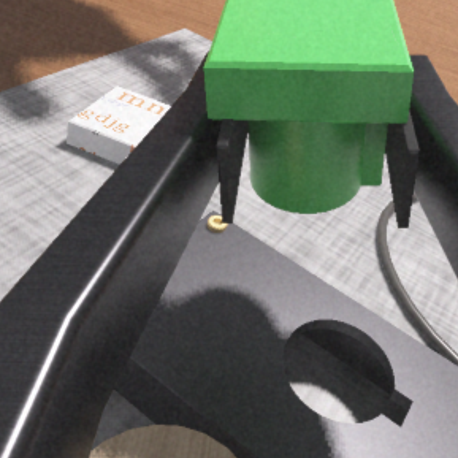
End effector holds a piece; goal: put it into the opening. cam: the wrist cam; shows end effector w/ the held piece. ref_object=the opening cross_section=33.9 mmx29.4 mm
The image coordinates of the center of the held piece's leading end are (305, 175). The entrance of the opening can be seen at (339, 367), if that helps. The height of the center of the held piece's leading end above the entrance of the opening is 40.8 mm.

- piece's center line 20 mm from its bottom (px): (307, 108)
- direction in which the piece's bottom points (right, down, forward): [-0.01, 0.86, 0.52]
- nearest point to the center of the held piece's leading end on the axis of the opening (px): (390, 248)
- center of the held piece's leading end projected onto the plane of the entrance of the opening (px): (269, 289)
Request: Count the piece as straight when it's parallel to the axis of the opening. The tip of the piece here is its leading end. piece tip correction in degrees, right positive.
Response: -12
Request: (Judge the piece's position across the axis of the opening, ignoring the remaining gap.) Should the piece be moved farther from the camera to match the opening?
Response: No
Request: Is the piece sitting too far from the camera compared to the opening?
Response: Yes
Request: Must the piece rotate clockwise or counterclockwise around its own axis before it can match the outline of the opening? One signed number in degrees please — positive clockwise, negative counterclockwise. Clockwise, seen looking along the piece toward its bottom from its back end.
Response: 30
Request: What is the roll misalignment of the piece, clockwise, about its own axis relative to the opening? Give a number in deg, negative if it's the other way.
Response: -30
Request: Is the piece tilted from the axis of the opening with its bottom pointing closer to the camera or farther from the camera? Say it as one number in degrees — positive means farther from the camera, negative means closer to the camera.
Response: 7
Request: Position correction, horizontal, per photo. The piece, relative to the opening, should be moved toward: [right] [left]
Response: Right
